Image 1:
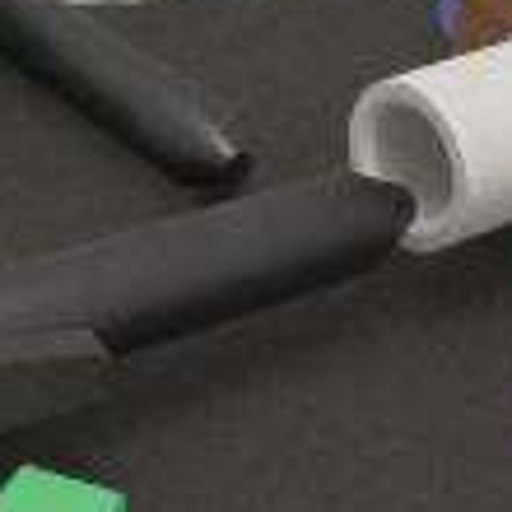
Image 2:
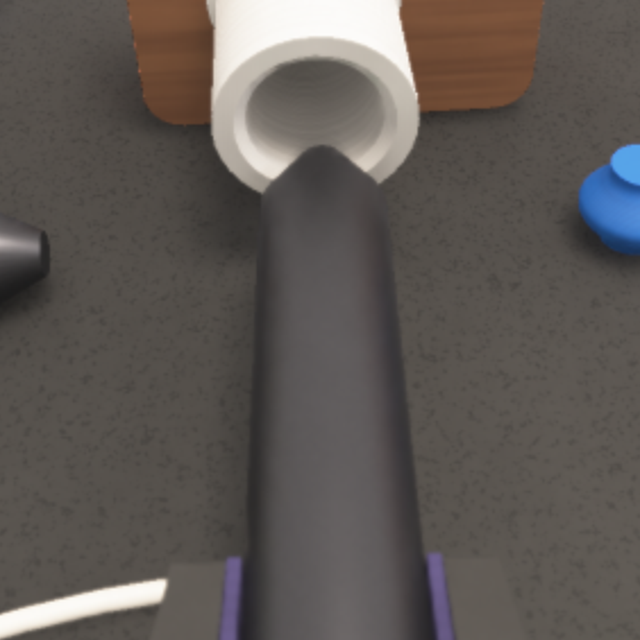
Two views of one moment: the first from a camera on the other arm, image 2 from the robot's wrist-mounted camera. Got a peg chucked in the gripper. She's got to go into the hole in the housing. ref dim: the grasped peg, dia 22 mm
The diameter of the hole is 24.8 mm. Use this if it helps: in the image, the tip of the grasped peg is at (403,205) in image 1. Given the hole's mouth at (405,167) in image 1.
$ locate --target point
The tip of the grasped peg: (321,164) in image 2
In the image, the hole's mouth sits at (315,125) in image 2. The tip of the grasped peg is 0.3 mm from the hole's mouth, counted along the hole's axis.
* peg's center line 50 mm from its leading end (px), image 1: (199,269)
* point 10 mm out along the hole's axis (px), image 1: (368,180)
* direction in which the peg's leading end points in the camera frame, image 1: [0.81, -0.25, 0.53]
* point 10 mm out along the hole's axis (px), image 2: (318,161)
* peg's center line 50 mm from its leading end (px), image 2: (328,377)
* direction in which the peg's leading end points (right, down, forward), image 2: [0.00, -0.66, 0.75]
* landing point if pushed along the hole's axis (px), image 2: (321,163)
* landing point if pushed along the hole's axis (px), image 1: (404,205)

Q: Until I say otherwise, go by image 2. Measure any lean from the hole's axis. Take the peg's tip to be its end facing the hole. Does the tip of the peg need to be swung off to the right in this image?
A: No.

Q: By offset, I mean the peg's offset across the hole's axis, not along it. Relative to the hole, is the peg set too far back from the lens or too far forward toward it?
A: Too far back from the lens, 9 mm.

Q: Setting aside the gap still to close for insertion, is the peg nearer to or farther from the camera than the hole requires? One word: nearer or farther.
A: farther

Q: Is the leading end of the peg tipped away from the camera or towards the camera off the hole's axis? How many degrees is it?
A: away, 1°

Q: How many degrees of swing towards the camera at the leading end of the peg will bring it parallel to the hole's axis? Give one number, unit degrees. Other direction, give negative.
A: 1

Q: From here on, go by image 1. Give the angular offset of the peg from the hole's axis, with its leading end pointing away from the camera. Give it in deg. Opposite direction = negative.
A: -1

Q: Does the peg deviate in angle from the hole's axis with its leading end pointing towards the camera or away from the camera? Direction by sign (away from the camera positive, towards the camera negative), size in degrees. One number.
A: -1

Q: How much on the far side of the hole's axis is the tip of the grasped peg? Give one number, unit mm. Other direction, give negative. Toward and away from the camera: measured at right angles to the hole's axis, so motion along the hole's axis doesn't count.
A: 5

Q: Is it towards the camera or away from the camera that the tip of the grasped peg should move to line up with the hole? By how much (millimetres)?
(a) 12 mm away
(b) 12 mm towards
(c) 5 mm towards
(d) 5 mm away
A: c
